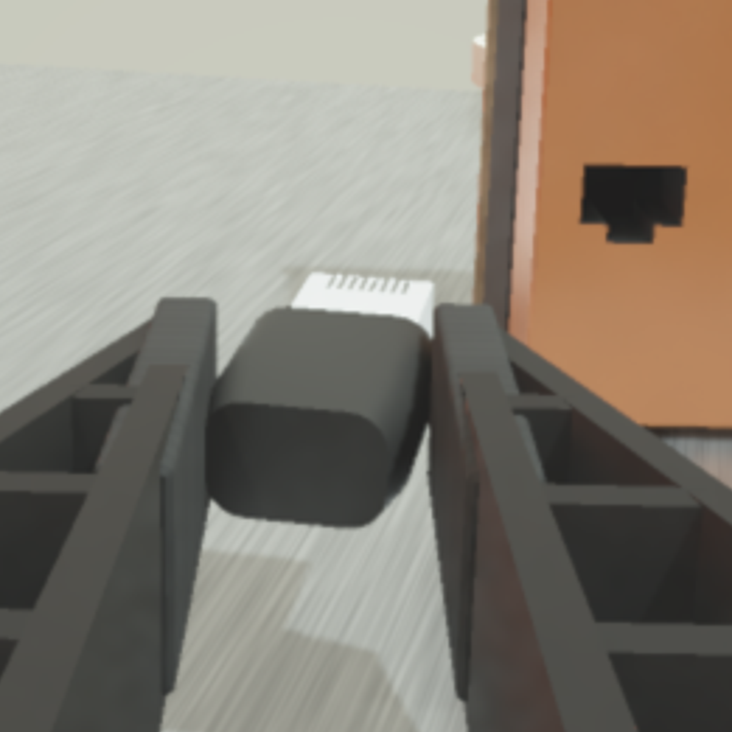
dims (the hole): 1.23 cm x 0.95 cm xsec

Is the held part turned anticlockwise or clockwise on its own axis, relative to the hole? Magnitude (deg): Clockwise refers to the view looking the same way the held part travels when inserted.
0 degrees

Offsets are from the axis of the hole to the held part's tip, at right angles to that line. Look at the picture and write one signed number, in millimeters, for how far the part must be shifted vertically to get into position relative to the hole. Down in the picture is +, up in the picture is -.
-1.8 mm

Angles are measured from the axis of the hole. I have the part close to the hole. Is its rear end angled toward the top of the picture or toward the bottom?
Bottom

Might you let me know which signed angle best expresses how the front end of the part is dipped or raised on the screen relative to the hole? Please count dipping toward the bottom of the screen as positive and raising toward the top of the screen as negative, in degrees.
-4°

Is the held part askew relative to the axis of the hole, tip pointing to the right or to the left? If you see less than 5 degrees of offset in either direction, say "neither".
Right

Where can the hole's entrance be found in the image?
(633, 195)

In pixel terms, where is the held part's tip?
(371, 309)

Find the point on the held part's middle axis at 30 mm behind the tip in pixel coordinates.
(307, 441)

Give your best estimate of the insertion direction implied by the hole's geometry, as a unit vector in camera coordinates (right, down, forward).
[0.00, -0.30, 0.95]

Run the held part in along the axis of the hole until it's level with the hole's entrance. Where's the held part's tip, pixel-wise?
(365, 210)
